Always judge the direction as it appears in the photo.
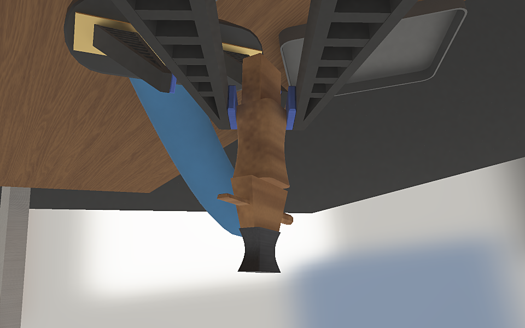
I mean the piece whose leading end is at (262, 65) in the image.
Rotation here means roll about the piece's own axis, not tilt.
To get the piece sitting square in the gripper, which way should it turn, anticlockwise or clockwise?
clockwise
